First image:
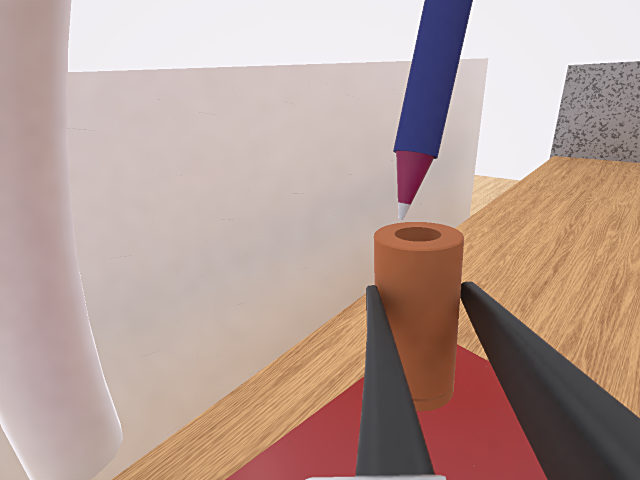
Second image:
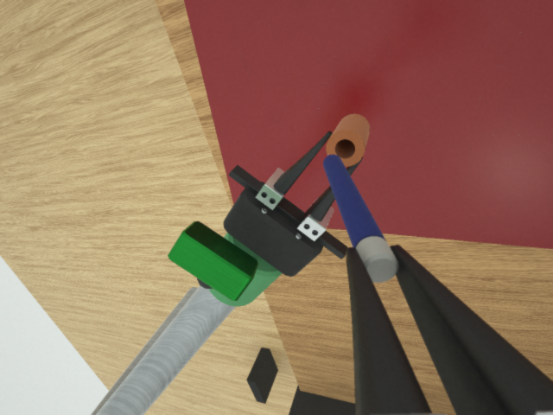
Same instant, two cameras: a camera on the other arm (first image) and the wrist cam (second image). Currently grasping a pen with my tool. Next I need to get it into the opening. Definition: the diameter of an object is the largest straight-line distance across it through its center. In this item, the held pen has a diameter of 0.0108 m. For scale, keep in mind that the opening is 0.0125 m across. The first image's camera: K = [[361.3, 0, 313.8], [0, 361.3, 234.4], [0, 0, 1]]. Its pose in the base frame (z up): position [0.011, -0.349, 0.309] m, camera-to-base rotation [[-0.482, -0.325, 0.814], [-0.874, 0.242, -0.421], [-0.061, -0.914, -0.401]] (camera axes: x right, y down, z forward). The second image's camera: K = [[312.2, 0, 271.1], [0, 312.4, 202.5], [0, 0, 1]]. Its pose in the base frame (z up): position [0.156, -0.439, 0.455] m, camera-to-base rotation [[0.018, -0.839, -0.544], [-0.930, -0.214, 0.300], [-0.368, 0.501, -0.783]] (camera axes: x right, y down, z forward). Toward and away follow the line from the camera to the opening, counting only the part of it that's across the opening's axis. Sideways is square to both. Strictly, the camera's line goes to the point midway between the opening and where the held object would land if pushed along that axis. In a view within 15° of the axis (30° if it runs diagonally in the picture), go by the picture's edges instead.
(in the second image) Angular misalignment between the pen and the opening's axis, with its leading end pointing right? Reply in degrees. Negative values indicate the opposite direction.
-16

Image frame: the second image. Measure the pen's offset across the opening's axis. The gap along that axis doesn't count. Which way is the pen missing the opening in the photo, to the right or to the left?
It's missing it to the left.

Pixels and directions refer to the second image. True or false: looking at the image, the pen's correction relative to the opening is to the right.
True

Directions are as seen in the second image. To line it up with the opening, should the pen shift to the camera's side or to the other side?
the camera's side

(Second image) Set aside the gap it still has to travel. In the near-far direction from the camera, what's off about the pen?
It's too far from the camera.

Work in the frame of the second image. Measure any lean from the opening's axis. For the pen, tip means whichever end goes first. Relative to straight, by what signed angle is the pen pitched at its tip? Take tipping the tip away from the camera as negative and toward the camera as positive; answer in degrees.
-8°

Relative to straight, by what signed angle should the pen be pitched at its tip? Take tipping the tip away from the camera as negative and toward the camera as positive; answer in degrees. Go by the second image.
+8°
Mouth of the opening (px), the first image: (417, 233)
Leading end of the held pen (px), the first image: (400, 219)
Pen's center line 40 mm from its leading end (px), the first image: (436, 53)
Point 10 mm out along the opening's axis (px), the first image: (418, 198)
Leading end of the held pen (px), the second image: (328, 154)
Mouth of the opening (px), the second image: (344, 149)
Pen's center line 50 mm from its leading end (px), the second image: (342, 186)
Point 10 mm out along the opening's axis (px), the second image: (342, 153)
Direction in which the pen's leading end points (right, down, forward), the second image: [0.03, -0.44, 0.90]
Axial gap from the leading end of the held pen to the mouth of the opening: 6.6 mm
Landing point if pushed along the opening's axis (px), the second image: (330, 151)
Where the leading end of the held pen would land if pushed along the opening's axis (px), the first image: (400, 243)
